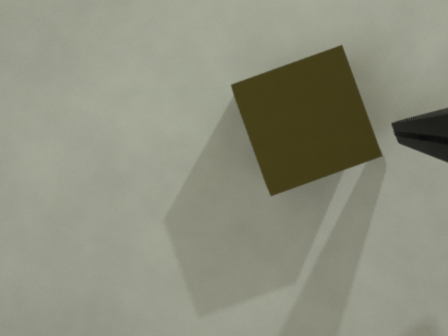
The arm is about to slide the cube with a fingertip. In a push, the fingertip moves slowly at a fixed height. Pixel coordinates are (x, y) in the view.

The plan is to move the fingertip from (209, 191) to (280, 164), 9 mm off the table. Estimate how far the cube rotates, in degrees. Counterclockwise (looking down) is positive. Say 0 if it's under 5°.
13
